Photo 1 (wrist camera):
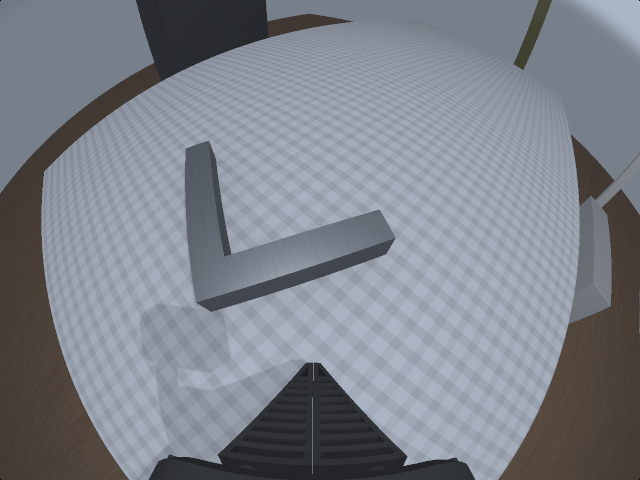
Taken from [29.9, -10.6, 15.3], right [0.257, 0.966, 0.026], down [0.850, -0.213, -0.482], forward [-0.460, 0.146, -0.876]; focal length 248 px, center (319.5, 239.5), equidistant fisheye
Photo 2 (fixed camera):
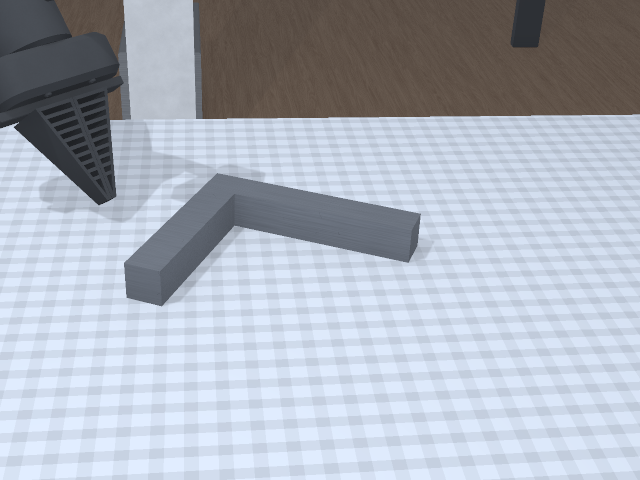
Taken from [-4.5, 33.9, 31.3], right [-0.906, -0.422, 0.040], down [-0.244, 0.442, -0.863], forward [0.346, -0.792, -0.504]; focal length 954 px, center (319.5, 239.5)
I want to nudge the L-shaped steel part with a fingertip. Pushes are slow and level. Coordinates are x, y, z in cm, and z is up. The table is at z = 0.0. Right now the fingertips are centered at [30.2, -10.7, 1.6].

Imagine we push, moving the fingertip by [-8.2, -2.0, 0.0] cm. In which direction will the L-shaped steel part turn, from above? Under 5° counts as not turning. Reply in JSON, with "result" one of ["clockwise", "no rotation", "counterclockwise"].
{"result": "no rotation"}

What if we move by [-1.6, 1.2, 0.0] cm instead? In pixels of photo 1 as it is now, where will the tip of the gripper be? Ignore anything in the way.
[327, 338]
